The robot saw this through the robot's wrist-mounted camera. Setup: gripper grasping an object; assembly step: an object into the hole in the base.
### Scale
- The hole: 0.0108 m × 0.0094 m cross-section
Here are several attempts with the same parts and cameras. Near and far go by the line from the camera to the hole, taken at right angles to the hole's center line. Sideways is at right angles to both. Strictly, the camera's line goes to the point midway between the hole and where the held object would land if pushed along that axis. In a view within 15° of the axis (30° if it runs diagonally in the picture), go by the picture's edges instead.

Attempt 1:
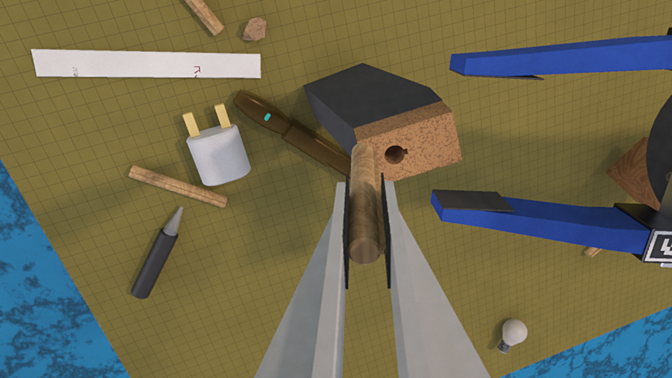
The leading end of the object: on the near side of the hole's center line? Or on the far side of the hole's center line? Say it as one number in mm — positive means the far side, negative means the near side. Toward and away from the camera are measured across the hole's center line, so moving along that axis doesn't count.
-12.0
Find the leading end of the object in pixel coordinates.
(362, 152)
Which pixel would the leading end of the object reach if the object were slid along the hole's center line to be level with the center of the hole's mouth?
(359, 141)

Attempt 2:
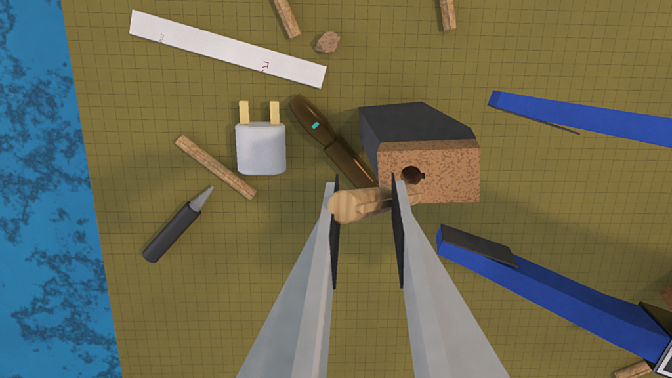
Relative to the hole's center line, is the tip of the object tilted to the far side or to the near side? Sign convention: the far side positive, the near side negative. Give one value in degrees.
16
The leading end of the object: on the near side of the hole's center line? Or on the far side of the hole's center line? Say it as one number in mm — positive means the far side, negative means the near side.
4.2
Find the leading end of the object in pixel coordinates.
(410, 194)
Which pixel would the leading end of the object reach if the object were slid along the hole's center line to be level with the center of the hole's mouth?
(411, 185)

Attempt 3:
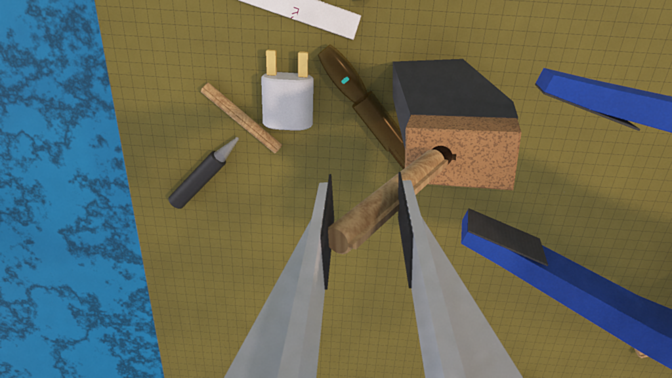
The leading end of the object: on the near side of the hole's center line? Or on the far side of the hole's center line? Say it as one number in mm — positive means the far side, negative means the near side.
0.6
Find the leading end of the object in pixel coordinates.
(434, 159)
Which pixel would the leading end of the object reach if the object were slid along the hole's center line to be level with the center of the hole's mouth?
(434, 156)

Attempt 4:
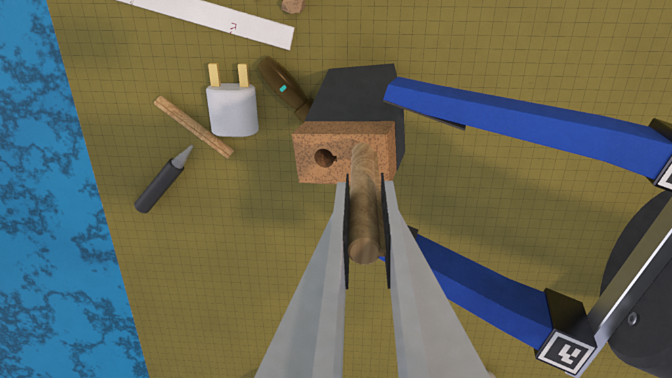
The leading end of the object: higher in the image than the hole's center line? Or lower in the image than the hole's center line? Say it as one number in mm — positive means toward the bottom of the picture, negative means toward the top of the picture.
-8.4
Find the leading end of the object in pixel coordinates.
(362, 152)
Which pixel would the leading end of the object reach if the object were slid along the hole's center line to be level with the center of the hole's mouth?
(366, 145)

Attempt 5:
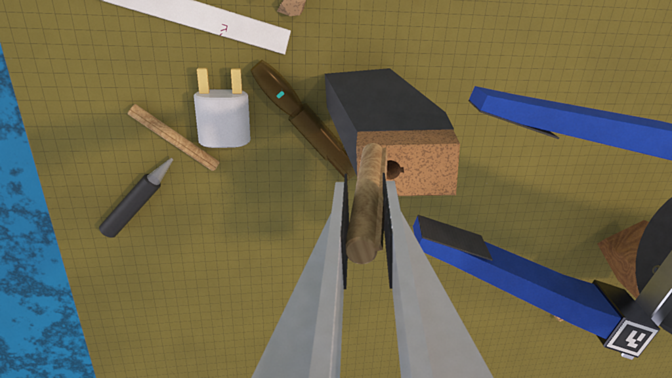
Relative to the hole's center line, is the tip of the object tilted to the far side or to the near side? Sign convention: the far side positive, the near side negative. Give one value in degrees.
0
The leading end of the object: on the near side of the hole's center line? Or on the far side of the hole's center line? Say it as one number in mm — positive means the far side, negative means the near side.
-10.9
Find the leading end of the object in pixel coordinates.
(373, 152)
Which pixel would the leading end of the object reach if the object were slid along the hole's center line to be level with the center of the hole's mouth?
(373, 147)

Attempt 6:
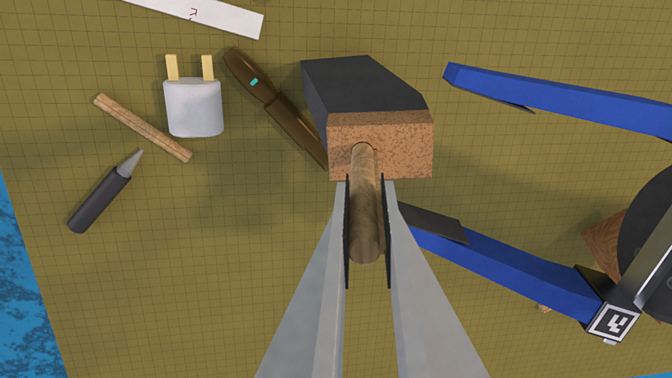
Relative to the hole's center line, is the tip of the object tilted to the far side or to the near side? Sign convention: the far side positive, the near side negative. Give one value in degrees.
0
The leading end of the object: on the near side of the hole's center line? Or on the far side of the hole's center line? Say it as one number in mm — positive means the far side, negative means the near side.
0.0
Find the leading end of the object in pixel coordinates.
(362, 152)
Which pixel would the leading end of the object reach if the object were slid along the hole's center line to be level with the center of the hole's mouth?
(362, 152)

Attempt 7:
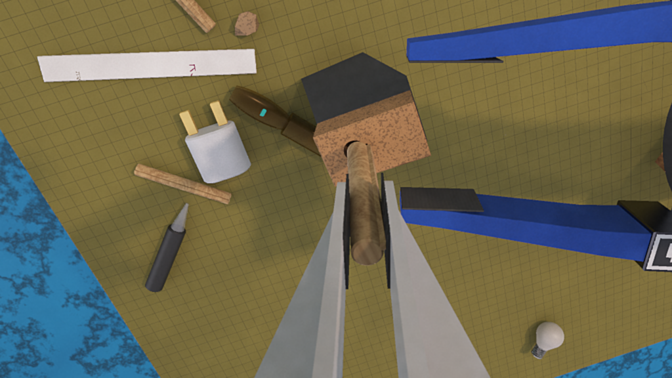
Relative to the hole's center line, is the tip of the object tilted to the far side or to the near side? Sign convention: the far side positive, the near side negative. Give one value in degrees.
0
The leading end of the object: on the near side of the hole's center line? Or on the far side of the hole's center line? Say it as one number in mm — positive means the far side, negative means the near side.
-0.7
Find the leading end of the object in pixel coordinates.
(357, 151)
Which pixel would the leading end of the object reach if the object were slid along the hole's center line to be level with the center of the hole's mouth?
(357, 149)
